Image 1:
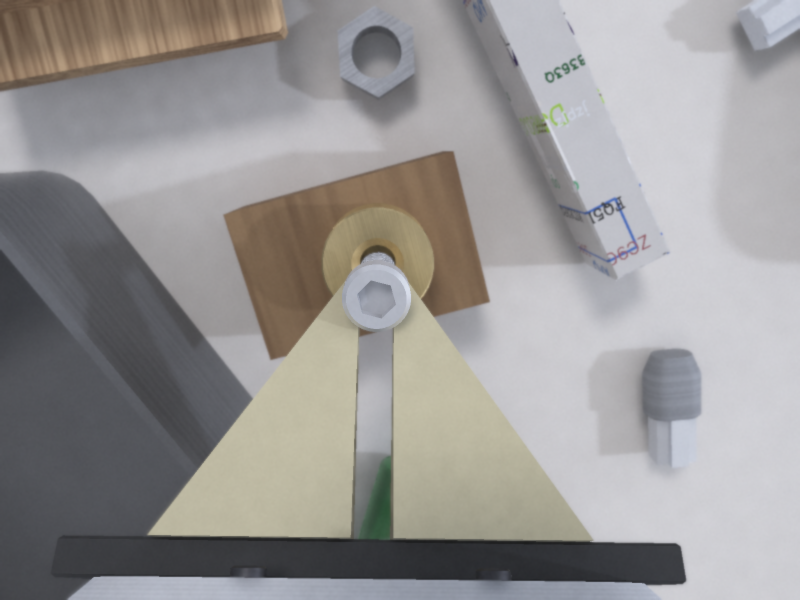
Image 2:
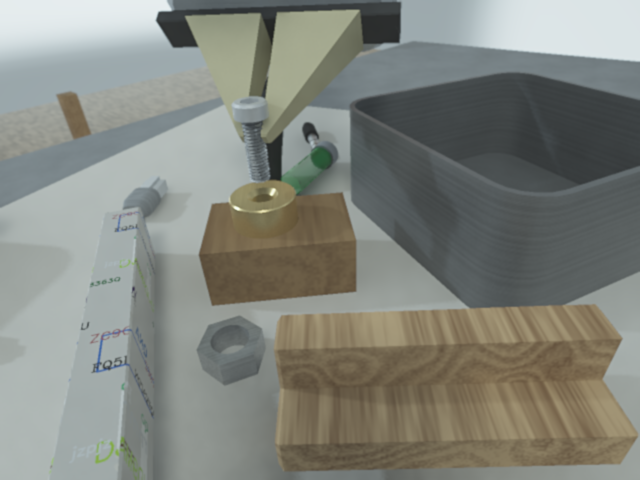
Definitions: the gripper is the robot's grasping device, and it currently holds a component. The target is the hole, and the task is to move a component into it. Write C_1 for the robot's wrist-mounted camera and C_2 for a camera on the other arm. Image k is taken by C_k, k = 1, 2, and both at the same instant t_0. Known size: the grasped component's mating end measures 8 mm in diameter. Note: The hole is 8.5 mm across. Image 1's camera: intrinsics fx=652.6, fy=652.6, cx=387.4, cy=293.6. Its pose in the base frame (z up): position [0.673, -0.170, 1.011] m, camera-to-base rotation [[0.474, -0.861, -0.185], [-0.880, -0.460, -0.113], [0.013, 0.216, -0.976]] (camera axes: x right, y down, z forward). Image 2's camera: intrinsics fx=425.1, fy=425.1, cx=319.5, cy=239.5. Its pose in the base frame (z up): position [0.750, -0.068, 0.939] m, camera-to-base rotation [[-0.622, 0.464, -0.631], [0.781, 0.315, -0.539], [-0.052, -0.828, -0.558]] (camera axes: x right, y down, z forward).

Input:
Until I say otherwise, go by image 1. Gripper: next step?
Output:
It's lined up and straight, so slide it straight in.
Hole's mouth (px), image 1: (377, 264)
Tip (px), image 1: (377, 269)
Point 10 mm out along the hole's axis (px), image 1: (377, 272)
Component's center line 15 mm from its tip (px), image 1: (377, 283)
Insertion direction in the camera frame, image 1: [-0.01, -0.22, 0.98]
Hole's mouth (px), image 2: (262, 194)
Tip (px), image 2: (260, 178)
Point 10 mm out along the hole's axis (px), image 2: (259, 171)
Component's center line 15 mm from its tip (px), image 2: (254, 141)
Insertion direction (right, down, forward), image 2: [0.05, 0.83, 0.56]
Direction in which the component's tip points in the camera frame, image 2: [0.05, 0.83, 0.56]
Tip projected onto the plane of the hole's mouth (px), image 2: (262, 194)
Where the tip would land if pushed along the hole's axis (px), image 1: (377, 264)
